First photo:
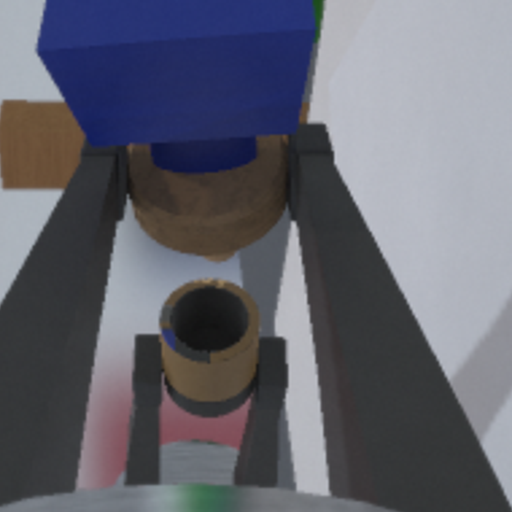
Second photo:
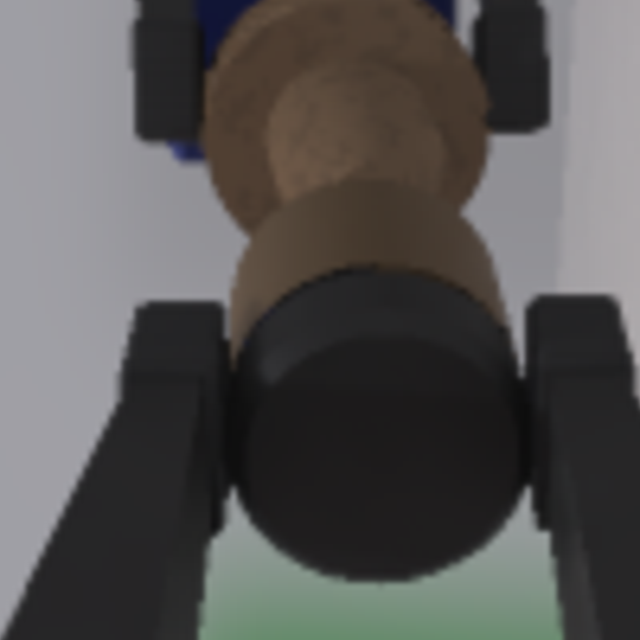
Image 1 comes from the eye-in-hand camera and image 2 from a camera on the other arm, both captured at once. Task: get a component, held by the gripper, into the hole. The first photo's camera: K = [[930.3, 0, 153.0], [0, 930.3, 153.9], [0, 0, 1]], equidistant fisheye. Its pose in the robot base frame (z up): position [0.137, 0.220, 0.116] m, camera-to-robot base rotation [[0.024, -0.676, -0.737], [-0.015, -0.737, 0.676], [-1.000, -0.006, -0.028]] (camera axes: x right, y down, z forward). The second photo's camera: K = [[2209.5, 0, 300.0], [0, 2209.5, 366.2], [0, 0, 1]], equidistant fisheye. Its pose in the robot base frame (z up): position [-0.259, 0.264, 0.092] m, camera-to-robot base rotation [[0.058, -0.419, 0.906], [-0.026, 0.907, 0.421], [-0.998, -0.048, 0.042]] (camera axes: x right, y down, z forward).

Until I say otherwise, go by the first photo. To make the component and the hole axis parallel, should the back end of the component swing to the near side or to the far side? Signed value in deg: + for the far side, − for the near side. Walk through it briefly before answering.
If it were straight, the component would be seen about 37° from end-on
It's seen about 36° from end-on
Its back end leans 37 - 36 = 1° to the near side, so its tip points to the far side
=> 1
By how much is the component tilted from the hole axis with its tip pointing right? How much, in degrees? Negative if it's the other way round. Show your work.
Tip at (218, 246)
50 mm back along its center line: (194, 92)
If it were straight, that would be at (219, 88)
The difference has a component of 24.3 px left
At about 5.26 px/mm, that's 24.3 / 5.26 = 4.6 mm
Its back end leans asin(4.6 / 50) = 5° that way, so its tip points right
=> 5
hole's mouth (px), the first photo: (209, 318)
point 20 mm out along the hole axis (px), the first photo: (209, 273)
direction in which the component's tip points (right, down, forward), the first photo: [0.14, 0.66, 0.74]
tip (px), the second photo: (373, 200)
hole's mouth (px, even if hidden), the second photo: (365, 302)
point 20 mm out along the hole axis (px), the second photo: (356, 227)
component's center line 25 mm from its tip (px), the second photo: (344, 124)
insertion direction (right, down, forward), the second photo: [0.02, 0.42, -0.91]
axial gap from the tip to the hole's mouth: 29.7 mm
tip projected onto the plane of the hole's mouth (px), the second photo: (388, 309)
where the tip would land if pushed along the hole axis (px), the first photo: (218, 316)
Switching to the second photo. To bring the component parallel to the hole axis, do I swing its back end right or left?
right
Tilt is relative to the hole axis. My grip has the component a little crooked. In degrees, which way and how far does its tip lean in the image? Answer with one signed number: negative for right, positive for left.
-5°
